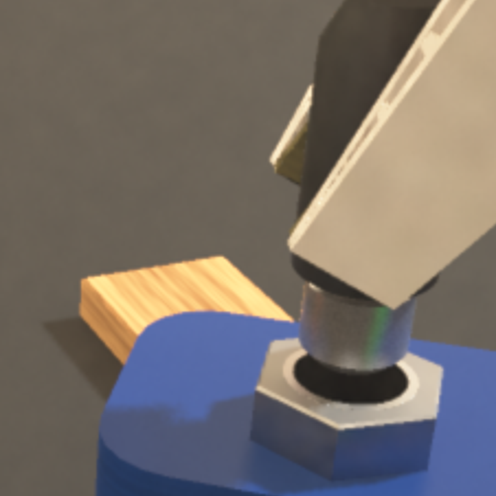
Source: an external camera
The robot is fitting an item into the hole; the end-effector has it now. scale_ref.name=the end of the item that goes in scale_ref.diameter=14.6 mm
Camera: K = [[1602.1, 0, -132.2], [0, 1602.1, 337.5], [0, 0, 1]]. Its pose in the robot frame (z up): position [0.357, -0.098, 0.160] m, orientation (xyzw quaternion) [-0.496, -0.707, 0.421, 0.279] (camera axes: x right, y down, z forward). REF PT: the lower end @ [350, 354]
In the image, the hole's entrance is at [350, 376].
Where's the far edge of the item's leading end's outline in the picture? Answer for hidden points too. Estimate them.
[353, 336]

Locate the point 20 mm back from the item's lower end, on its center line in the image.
[370, 225]

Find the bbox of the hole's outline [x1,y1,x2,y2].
[292, 348, 408, 405]

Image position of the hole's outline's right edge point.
[408, 384]

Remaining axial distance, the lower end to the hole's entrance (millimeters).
2 mm

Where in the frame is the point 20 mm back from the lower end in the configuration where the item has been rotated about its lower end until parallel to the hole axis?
[369, 222]

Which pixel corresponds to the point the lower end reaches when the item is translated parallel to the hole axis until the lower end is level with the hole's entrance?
[348, 366]

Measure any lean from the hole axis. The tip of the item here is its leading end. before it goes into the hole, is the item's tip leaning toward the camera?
no

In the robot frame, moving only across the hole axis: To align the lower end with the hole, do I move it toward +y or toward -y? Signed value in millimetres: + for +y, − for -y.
0

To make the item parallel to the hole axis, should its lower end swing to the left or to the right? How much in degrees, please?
0 deg

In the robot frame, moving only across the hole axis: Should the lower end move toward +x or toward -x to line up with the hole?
+x

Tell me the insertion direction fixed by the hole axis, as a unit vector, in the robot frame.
[0.00, 0.00, -1.00]

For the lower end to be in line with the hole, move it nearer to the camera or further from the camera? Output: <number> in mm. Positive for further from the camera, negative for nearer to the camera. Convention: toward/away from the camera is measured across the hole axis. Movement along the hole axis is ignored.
-3

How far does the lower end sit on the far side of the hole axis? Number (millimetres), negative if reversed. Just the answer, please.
3

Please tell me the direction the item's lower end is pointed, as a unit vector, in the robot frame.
[-0.03, -0.01, -1.00]
